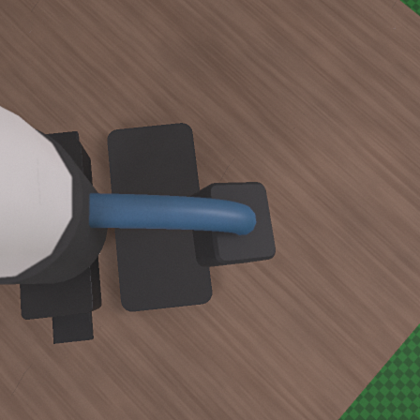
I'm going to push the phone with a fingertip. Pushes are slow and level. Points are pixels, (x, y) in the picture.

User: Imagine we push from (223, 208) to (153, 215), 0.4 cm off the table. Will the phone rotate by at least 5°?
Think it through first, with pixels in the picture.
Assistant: In the picture, it goes mostly left.
The center of mass is at (158, 214).
The push's line passes through the center of mass.
Pushing left, through the center of mass, slides it with almost no turn.
Answer: No.
